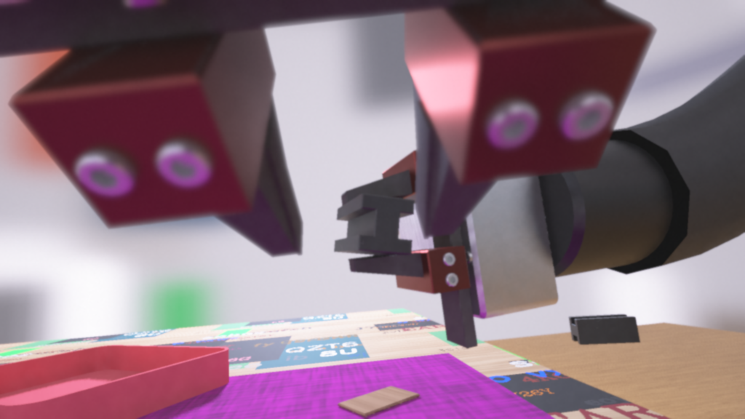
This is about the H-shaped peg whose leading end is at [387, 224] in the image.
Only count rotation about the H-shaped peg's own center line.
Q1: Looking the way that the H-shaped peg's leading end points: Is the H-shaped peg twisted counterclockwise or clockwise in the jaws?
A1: Counterclockwise

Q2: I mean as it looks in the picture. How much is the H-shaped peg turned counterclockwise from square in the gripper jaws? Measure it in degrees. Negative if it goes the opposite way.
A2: -12

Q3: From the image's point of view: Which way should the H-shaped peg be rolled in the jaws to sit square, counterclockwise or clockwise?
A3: Counterclockwise
